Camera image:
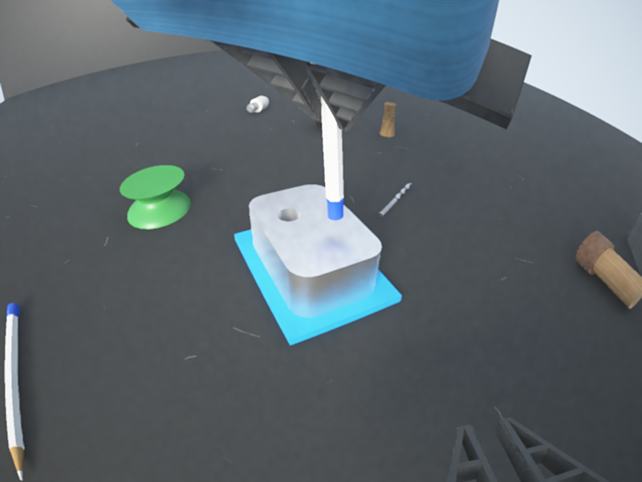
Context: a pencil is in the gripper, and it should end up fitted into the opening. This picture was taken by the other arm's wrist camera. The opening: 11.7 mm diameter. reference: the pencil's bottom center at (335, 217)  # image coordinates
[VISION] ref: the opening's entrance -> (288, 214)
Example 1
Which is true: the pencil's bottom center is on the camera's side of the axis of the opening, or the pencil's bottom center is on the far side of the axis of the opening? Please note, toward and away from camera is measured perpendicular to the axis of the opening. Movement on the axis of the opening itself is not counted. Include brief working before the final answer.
Bottom at (335, 217), opening at (288, 214)
Gap along the axis ≈ 7.4 mm
Pushed straight in, it lands at (334, 230)
Its miss has a component of 15.4 px towards the camera
Scale that way ≈ 1.18 px/mm
Offset = 15.4 / 1.18 = 13.1 mm
Final answer: camera's side
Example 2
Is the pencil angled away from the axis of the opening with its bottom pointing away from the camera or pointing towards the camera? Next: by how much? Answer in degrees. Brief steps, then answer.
Bottom at (335, 217)
30 mm back along its center line: (333, 157)
If it were straight, that would be at (338, 158)
The difference has a component of 1.3 px away from the camera
At about 1.01 px/mm, that's 1.3 / 1.01 = 1.3 mm
Its top leans asin(1.3 / 30) = 2° that way, so its bottom points towards the camera
Final answer: 2 deg towards
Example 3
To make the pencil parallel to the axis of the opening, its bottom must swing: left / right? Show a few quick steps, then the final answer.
Bottom at (335, 217)
30 mm back along its center line: (333, 157)
If it were straight, that would be at (338, 158)
The difference has a component of 5.3 px left
At about 2.38 px/mm, that's 5.3 / 2.38 = 2.2 mm
Its top leans asin(2.2 / 30) = 4° that way, so its bottom points right
Final answer: left
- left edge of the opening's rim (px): (277, 214)
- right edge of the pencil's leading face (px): (341, 217)
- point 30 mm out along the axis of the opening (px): (286, 160)
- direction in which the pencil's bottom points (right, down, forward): [0.05, 0.81, 0.58]
